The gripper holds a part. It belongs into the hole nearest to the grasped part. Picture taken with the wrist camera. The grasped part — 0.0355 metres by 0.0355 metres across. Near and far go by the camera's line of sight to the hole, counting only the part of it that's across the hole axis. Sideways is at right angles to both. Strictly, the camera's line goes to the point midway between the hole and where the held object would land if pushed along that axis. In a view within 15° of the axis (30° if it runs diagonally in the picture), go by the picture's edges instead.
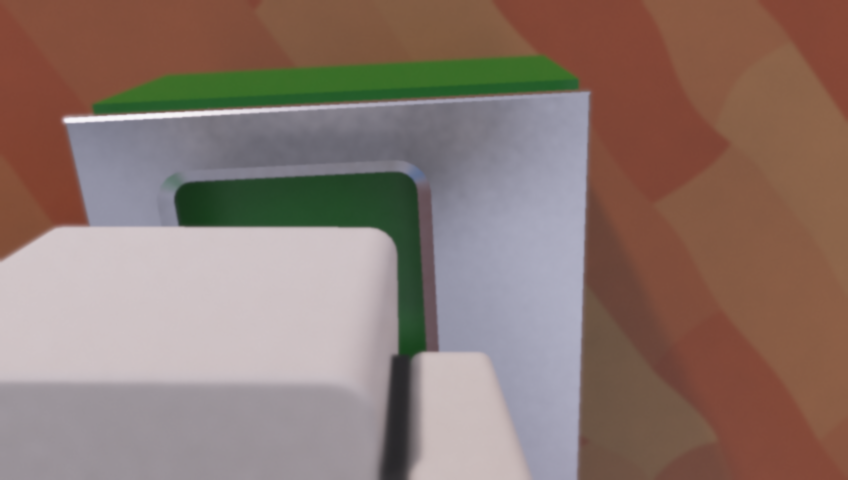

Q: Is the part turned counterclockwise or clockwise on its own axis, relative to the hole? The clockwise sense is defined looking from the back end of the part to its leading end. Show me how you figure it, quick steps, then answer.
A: Across its leading end, its midline runs from (72, 382) to (394, 384)
Matched to the hole, that would run from (74, 389) to (394, 376)
So it's rolled about 3° clockwise
Answer: Clockwise
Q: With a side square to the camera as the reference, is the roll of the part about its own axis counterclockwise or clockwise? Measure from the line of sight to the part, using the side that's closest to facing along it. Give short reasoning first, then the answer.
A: Across its leading end, its midline runs from (72, 382) to (394, 384)
Square to the camera, that would run from (79, 313) to (377, 448)
So it's rolled about 28° counterclockwise
Answer: Counterclockwise
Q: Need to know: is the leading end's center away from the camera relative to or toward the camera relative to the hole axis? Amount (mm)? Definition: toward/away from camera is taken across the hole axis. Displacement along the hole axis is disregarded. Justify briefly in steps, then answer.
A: Leading end at (233, 383), hole at (305, 292)
Gap along the axis ≈ 33.7 mm
Pushed straight in, it lands at (289, 262)
Its miss has a component of 21.8 px toward the camera
Scale that way ≈ 5.92 px/mm
Offset = 21.8 / 5.92 = 3.7 mm
Answer: Toward, 3.7 mm
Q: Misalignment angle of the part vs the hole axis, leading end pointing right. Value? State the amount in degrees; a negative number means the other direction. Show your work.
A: Leading end at (233, 383)
10 mm back along its center line: (205, 438)
If it were straight, that would be at (206, 440)
The difference has a component of 2.1 px left
At about 10.8 px/mm, that's 2.1 / 10.8 = 0.2 mm
Its back end leans asin(0.2 / 10) = 1° that way, so its leading end points right
Answer: 1
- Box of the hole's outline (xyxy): [167, 172, 428, 398]
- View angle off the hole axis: 27 degrees
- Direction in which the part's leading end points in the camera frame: [0.01, -0.33, 0.94]
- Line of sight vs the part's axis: 34 degrees
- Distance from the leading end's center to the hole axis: 5.4 mm
